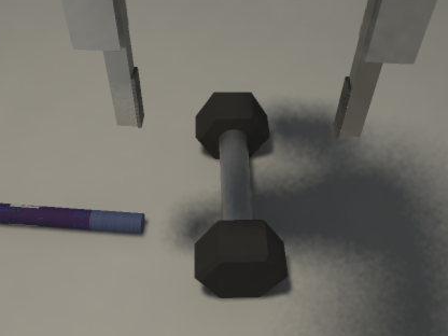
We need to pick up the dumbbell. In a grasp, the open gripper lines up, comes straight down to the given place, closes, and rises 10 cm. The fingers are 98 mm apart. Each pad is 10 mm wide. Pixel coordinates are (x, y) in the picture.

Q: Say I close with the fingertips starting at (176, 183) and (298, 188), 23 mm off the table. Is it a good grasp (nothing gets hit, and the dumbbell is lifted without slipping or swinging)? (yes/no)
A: yes
